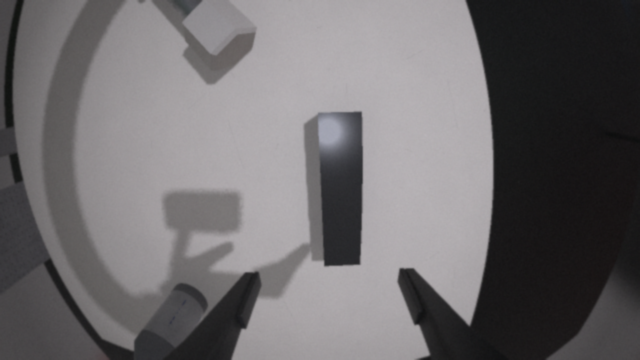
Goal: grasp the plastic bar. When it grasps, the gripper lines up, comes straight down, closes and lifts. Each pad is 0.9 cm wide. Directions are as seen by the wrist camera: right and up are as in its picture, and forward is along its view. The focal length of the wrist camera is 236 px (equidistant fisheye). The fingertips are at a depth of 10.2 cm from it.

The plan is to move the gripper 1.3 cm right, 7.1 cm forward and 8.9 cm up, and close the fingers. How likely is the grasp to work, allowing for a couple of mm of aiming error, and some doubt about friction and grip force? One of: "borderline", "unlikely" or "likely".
likely

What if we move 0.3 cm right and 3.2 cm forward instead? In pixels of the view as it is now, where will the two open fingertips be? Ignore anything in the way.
[278, 257] and [387, 254]

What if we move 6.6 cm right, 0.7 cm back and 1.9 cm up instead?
[405, 242] and [512, 228]

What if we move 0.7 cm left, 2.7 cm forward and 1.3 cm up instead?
[258, 238] and [372, 236]

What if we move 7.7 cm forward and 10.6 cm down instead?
[289, 345] and [360, 344]
